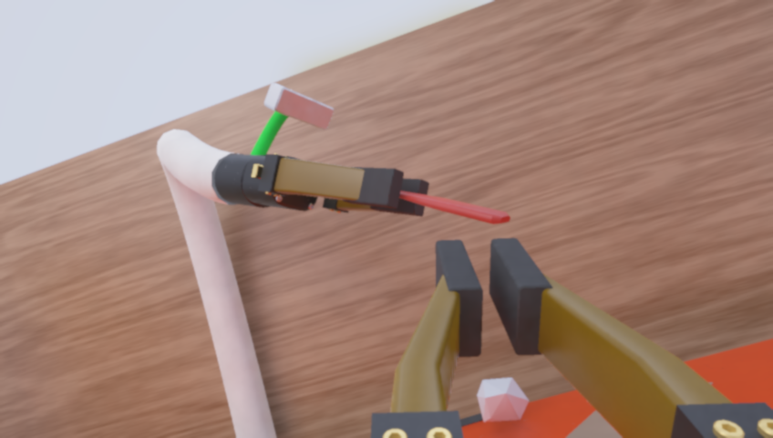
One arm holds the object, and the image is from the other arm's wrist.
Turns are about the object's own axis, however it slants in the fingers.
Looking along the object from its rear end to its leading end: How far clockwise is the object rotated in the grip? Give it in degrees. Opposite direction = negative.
19
